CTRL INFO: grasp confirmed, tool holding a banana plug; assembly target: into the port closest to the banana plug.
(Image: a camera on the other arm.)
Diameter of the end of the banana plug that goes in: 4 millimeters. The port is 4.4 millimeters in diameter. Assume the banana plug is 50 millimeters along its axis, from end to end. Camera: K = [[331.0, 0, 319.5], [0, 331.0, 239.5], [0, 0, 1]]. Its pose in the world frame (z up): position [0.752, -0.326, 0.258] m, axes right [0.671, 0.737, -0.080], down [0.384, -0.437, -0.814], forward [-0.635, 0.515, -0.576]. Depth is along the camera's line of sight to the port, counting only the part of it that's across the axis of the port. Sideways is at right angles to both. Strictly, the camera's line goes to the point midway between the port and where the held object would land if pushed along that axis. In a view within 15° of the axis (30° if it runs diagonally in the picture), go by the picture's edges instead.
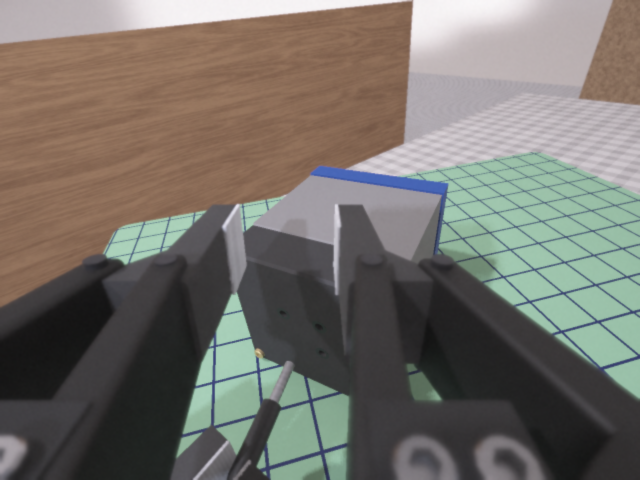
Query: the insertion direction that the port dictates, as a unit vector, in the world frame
[-0.34, 0.94, 0.00]
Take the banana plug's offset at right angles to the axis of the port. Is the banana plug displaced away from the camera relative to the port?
No
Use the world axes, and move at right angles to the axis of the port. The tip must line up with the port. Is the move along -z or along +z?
-z
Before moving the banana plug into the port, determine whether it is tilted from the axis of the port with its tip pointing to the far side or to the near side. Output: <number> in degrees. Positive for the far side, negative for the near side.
4
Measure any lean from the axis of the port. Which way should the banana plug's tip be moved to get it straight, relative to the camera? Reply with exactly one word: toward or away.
toward
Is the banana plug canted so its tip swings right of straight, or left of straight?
Left
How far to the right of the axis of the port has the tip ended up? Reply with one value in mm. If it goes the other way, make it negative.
-2
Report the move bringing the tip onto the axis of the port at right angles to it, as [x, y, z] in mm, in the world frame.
[0.6, 0.2, -2.7]
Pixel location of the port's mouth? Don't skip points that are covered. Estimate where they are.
(319, 327)
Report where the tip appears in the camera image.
(290, 363)
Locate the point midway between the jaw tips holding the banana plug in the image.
(247, 466)
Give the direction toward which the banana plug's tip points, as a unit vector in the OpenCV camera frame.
[0.32, -0.57, 0.76]
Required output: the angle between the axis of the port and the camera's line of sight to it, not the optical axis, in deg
58
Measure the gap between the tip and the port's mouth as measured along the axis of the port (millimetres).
23
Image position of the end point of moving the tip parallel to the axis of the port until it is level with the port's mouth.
(317, 322)
